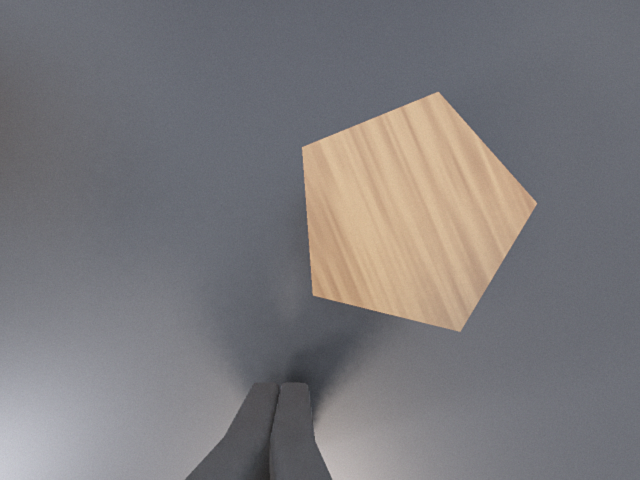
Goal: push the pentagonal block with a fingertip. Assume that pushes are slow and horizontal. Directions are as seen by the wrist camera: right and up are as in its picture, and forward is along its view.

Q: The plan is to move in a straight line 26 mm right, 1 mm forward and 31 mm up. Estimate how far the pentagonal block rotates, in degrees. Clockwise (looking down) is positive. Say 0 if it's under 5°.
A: -18
